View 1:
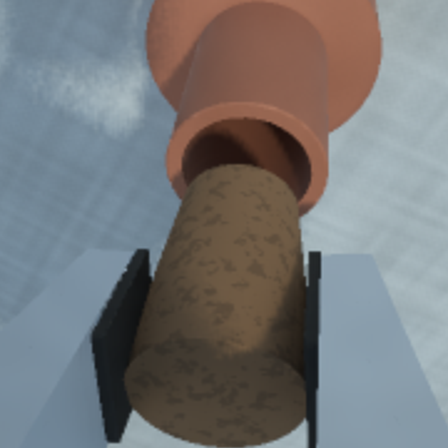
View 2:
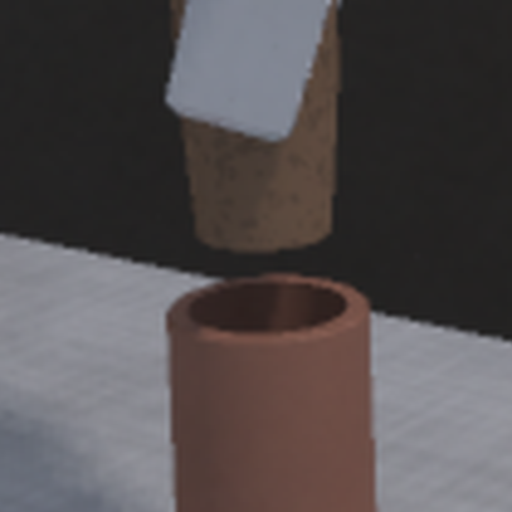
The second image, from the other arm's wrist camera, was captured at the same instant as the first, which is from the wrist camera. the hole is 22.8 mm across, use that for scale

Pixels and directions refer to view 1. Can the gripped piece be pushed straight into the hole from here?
Yes. It's lined up and straight, so slide it straight in.
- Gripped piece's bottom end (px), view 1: (240, 209)
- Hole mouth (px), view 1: (246, 171)
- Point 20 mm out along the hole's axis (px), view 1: (236, 246)
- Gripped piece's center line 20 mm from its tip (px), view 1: (229, 294)
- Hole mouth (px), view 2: (267, 306)
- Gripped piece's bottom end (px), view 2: (263, 231)
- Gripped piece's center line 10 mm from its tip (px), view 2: (261, 160)
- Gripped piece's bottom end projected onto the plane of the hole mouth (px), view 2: (267, 306)
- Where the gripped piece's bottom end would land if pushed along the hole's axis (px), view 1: (245, 171)
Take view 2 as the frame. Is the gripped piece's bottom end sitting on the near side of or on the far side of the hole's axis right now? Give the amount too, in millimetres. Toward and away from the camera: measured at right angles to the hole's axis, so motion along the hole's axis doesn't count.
0 mm
